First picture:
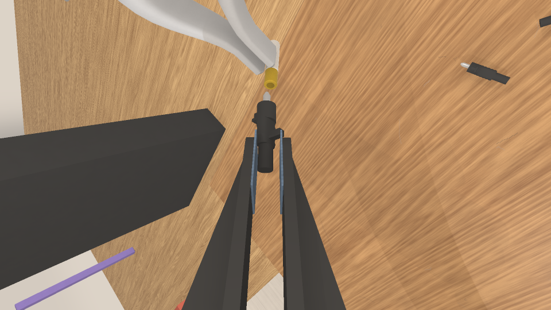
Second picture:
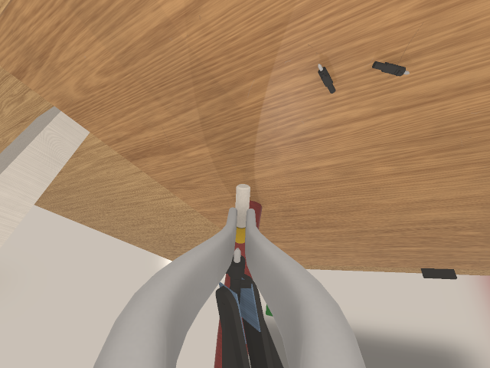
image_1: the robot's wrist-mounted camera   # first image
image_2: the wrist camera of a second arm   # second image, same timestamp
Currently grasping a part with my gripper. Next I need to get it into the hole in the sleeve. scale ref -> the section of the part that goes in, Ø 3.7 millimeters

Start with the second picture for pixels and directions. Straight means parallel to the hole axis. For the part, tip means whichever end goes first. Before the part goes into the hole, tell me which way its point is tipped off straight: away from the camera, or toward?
Toward
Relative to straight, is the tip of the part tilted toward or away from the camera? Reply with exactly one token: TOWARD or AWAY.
TOWARD
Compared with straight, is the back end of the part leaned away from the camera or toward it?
Away from the camera
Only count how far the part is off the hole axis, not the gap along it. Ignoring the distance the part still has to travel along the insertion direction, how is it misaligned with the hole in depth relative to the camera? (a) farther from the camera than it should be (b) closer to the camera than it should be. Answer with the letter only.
b
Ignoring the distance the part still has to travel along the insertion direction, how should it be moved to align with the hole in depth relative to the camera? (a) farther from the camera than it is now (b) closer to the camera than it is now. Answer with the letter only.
a
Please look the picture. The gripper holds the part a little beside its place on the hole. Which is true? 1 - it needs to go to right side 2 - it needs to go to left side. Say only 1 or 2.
1
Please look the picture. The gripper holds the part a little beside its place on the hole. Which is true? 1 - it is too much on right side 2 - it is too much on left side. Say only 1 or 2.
2
